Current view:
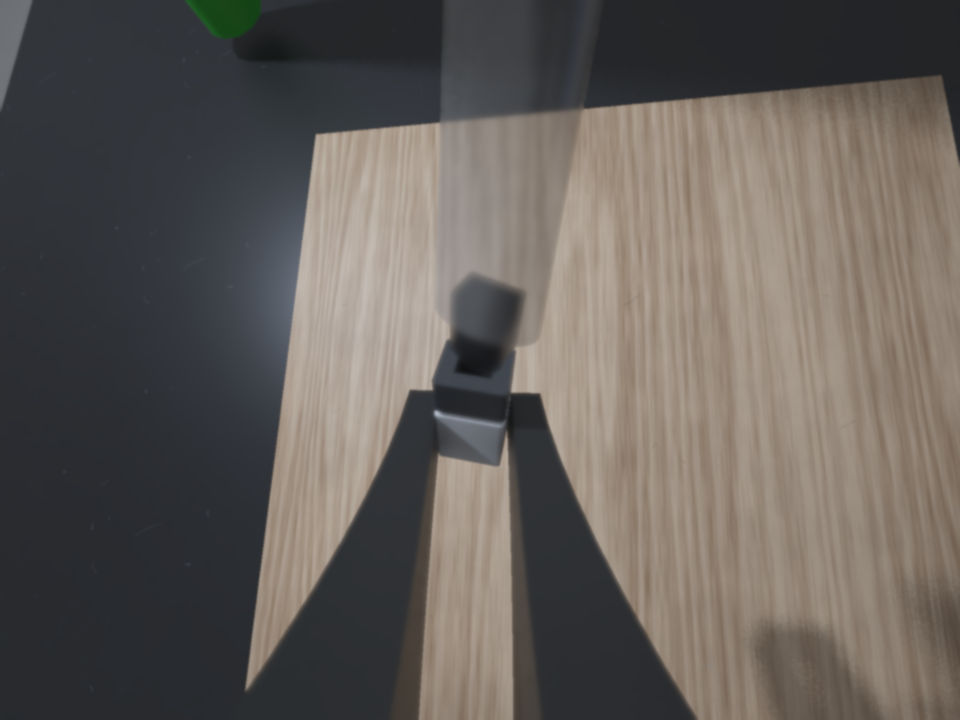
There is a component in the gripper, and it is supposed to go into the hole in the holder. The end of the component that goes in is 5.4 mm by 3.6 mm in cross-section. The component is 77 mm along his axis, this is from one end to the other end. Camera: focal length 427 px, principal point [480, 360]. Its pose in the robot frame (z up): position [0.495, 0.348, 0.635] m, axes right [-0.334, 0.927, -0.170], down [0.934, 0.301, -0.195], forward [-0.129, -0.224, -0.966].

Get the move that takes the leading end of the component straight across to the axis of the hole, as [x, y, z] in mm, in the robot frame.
[-14.7, -7.7, -9.9]
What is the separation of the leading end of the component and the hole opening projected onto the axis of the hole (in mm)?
21 mm
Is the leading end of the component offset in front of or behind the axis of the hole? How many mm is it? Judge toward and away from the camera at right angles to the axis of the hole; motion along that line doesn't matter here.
in front, 19 mm
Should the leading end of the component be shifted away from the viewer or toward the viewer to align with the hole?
away
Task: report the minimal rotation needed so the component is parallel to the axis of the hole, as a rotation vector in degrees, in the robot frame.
[2, 1, 1]
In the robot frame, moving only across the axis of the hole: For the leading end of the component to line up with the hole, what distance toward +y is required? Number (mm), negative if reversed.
-8
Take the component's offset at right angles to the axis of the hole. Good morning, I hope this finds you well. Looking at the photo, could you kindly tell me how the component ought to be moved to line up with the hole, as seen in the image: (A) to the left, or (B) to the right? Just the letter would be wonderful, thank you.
A
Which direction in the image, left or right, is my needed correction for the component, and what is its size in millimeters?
Left, 1 mm
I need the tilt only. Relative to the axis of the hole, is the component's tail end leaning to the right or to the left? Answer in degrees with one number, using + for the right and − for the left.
3
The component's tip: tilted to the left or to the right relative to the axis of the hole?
left
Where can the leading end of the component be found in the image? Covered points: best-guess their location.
[481, 366]
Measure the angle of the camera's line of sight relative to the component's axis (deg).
43°
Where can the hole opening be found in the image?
[475, 365]
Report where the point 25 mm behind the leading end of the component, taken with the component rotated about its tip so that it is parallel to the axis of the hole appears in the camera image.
[489, 85]
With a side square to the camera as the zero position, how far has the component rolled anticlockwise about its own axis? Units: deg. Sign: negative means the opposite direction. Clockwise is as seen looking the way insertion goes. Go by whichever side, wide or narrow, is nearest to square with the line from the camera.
-23
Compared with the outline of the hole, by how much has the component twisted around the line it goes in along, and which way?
Clockwise, 16°.
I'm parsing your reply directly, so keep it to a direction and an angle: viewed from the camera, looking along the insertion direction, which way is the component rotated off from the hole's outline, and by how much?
clockwise 16°
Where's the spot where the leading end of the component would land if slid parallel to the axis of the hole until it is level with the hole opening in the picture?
[478, 468]
